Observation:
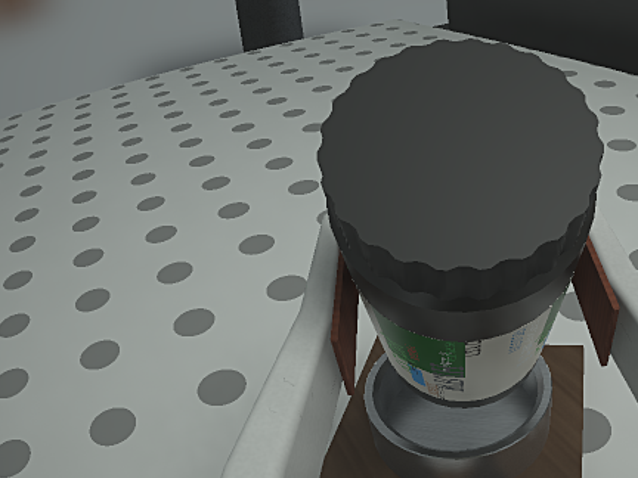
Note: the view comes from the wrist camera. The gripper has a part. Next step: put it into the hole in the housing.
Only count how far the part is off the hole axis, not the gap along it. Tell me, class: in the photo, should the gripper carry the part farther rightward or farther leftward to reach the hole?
It should carry it farther leftward.
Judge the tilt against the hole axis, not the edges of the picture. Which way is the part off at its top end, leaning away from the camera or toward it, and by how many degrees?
Toward the camera, 30°
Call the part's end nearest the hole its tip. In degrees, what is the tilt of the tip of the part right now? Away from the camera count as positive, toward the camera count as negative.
+30°
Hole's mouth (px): (457, 384)
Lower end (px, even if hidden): (463, 334)
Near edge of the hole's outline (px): (461, 446)
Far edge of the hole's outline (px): (454, 332)
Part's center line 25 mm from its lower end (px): (463, 307)
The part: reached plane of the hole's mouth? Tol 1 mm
No
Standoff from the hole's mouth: 23.8 mm
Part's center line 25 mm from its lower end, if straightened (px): (459, 272)
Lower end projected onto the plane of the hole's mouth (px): (467, 383)
